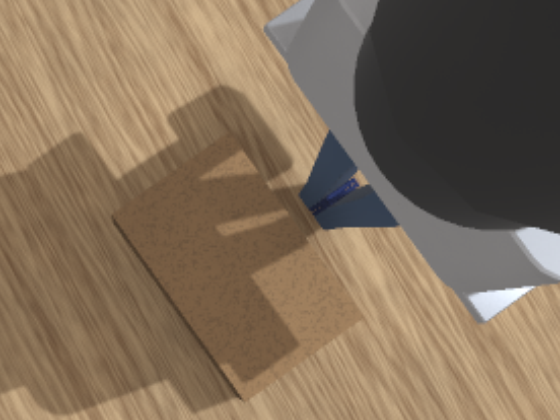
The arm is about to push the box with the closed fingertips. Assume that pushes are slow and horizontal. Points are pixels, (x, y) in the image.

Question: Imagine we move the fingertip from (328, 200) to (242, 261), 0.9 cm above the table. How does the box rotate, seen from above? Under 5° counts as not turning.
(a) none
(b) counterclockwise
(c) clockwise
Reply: a
